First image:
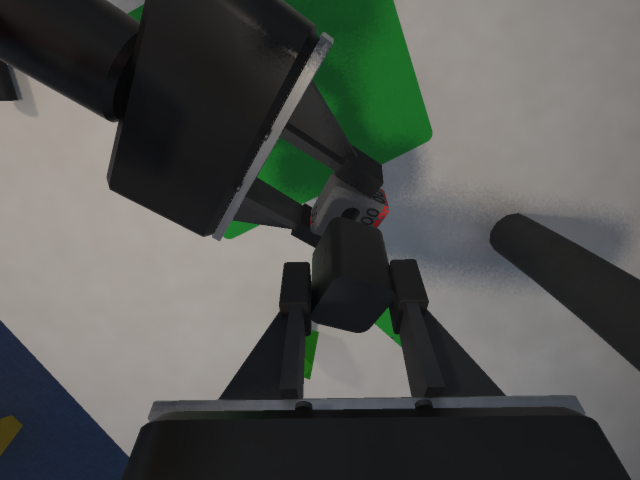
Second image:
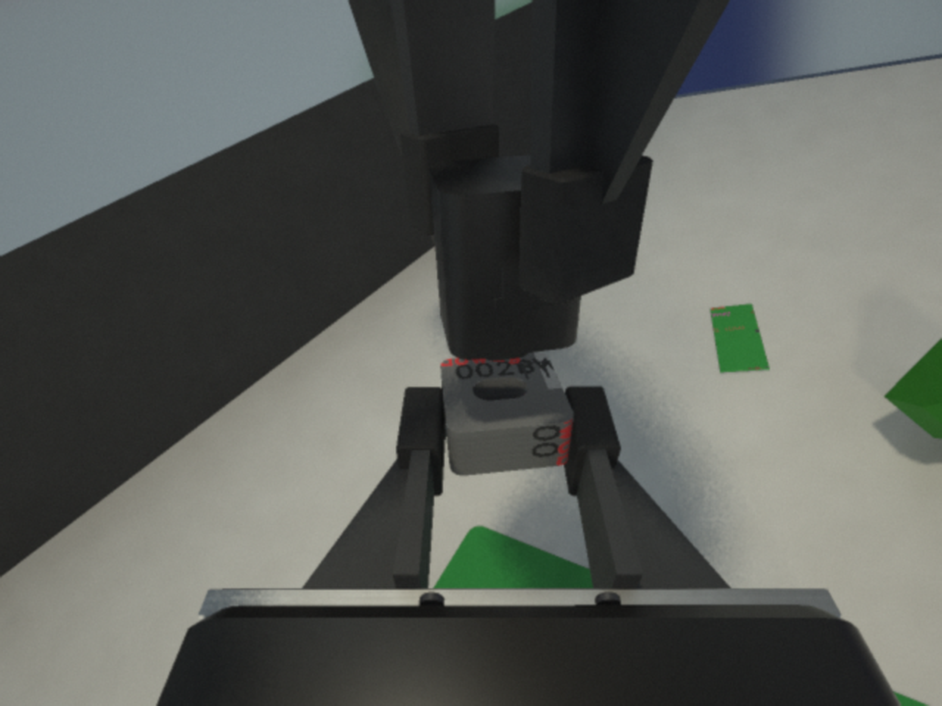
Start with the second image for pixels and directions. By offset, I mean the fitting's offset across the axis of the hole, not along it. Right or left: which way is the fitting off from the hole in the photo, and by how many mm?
Right, 1 mm
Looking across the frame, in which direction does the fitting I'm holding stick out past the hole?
To the right.
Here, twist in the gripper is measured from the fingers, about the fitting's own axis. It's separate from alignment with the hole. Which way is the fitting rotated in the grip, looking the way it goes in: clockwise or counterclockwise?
clockwise
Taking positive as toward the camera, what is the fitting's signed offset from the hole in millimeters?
+2 mm
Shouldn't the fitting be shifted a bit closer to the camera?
No
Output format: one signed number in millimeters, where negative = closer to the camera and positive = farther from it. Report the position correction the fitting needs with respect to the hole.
2
